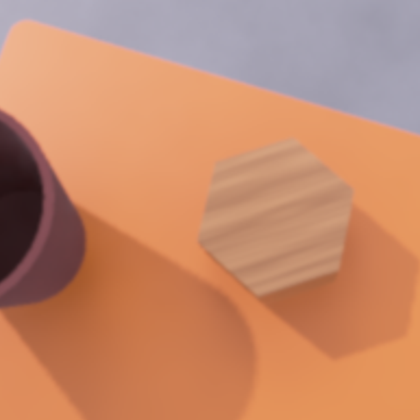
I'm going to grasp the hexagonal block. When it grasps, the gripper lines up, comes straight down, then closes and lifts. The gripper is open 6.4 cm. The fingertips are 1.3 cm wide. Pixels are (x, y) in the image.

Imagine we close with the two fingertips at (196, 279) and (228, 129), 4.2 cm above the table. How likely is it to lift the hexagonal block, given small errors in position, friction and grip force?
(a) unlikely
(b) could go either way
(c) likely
b
